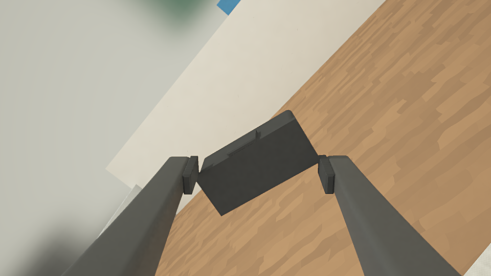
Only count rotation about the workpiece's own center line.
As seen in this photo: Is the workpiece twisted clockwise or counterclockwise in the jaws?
Counterclockwise
